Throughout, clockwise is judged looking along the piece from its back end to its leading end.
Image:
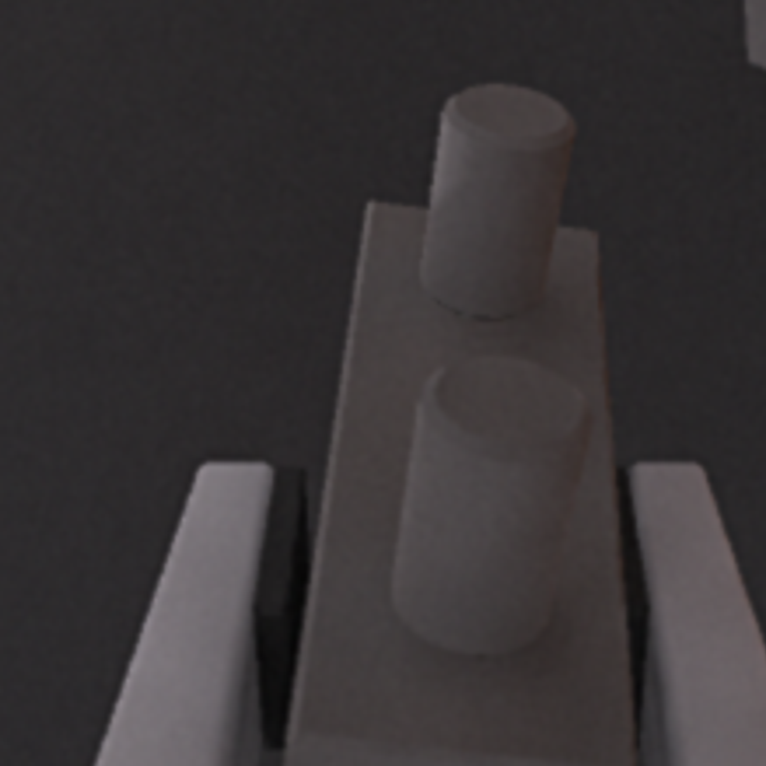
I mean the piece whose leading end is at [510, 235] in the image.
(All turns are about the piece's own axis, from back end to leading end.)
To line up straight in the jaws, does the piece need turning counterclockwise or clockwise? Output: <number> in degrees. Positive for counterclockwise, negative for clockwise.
-2
